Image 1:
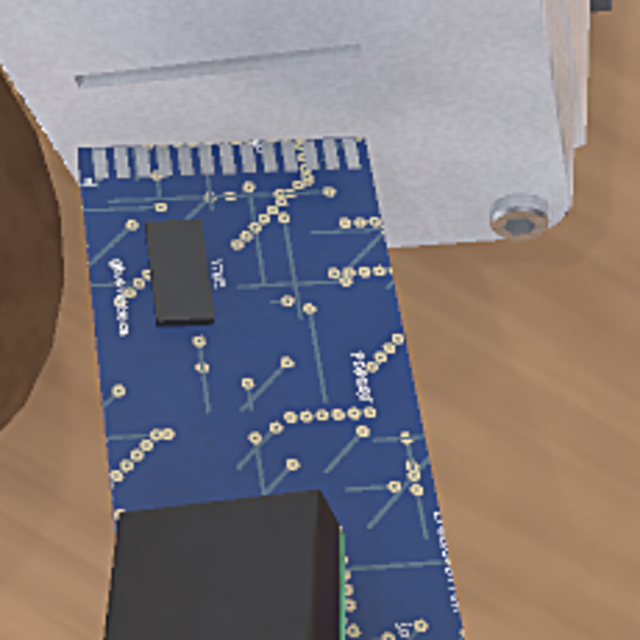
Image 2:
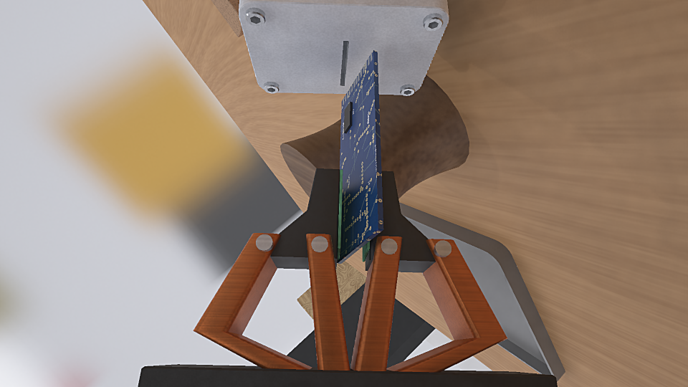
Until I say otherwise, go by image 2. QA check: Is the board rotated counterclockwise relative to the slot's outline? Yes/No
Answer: No
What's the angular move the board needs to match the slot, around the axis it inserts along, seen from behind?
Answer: 20.9 degrees counterclockwise
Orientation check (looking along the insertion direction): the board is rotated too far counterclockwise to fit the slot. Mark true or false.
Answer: False
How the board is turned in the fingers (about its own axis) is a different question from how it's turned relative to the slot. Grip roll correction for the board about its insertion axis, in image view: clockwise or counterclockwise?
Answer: counterclockwise
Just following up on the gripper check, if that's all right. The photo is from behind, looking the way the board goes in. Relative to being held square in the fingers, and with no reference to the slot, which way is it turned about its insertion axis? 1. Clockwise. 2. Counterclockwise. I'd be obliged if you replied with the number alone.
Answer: 1
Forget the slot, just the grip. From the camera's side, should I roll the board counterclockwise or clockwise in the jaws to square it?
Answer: counterclockwise
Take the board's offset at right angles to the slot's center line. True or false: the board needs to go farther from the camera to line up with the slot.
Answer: False
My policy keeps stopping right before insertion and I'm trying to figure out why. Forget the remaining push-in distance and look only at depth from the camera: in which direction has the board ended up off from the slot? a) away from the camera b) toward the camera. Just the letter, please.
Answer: a
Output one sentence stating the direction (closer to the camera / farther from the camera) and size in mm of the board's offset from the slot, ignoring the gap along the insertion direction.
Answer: The board is 0.8 mm farther from the camera.
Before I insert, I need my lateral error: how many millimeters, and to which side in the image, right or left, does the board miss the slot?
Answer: 5.2 mm, right
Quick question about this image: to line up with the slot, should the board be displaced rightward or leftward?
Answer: It should be displaced leftward.
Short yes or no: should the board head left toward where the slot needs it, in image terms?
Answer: Yes
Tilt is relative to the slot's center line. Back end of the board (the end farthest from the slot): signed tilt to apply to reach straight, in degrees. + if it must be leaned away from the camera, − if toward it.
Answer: 13.8°
